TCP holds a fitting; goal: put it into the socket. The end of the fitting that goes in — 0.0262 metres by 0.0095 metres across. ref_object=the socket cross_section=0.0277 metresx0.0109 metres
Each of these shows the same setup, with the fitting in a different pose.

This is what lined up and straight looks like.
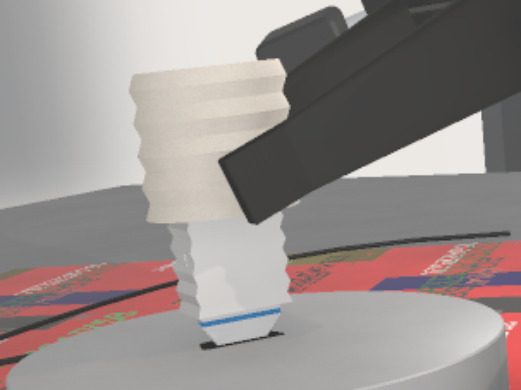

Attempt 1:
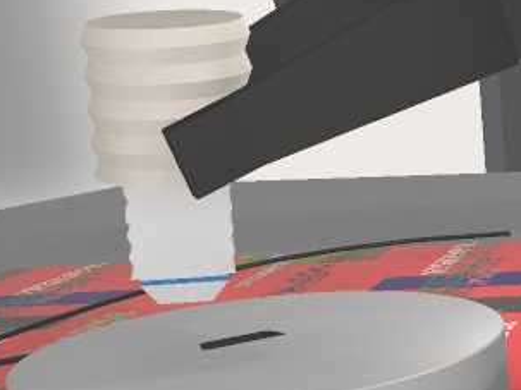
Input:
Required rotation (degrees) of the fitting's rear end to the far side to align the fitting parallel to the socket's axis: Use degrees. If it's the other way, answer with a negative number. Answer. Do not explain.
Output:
+9

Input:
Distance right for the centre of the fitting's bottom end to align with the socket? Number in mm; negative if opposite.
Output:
+14.7

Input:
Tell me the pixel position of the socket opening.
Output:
(239, 339)

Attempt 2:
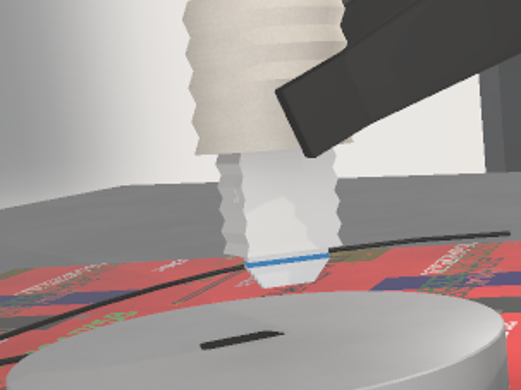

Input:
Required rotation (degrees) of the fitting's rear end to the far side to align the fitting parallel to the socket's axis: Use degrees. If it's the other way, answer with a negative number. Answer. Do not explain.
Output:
-2

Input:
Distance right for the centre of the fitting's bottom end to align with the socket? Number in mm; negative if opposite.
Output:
-15.8

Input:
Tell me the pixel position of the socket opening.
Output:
(239, 339)

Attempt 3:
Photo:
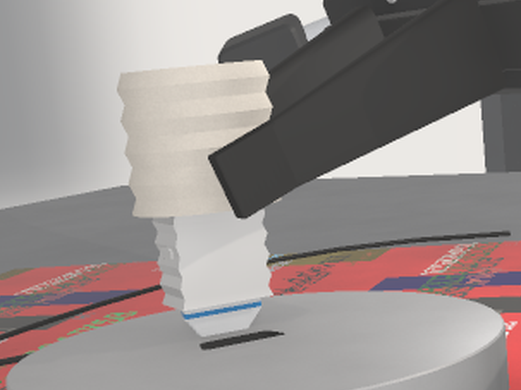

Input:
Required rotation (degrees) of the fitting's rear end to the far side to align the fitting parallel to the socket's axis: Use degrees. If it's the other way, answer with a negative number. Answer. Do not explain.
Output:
0

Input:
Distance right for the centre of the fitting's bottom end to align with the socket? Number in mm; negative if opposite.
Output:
+5.4

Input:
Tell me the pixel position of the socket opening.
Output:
(239, 339)

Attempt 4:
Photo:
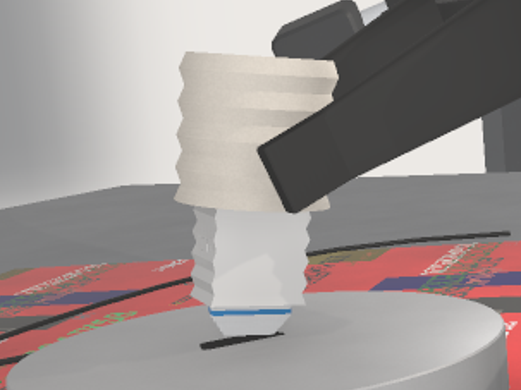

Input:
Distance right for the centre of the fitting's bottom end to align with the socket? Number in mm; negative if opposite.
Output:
-2.1

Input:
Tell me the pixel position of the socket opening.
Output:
(239, 339)

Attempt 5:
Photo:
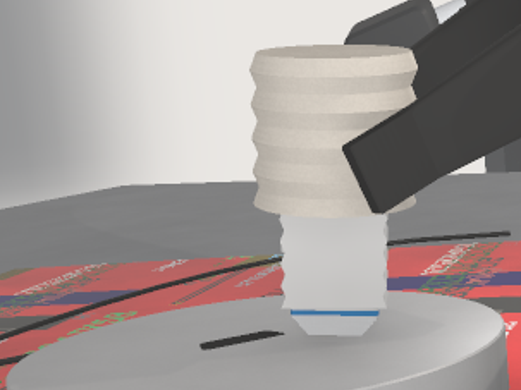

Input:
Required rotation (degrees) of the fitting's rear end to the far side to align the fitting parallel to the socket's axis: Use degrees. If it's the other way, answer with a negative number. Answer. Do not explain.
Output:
+6

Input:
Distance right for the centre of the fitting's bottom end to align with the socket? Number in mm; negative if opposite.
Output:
-29.5

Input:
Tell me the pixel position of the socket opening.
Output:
(239, 339)
